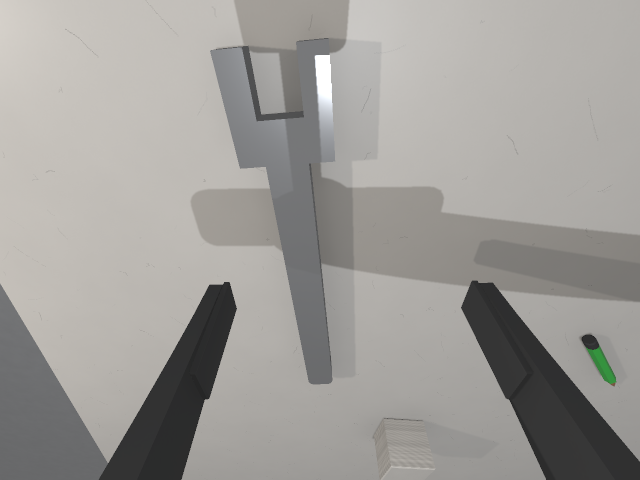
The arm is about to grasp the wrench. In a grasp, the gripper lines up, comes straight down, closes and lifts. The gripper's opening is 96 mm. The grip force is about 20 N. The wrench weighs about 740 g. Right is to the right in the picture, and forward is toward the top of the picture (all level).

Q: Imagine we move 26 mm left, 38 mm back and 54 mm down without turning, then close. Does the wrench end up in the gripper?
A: No

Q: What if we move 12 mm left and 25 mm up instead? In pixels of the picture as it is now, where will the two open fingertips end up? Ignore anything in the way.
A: (181, 347) and (458, 346)

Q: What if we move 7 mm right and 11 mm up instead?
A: (245, 316) and (496, 315)

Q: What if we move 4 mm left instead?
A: (223, 295) and (454, 294)

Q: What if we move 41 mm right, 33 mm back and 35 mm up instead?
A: (331, 422) and (584, 422)

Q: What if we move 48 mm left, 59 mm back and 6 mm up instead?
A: (159, 382) and (344, 382)

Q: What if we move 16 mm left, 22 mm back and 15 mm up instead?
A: (196, 358) and (426, 358)

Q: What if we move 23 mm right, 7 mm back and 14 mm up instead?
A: (286, 334) and (534, 333)

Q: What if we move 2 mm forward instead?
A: (233, 292) and (466, 291)
